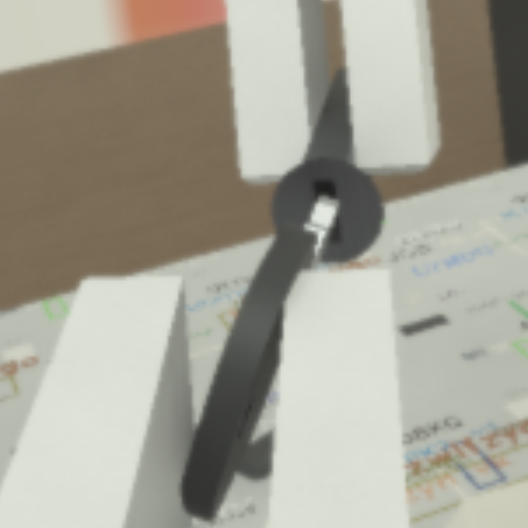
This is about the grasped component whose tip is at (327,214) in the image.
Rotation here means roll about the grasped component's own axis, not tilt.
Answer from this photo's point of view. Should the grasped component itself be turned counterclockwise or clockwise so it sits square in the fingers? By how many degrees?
counterclockwise, 19°
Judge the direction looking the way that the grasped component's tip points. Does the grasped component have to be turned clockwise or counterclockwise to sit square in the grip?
counterclockwise
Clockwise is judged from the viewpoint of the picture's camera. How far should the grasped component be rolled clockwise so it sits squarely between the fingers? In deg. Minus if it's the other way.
-19
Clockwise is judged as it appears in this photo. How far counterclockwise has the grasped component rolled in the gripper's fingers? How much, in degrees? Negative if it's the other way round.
-19
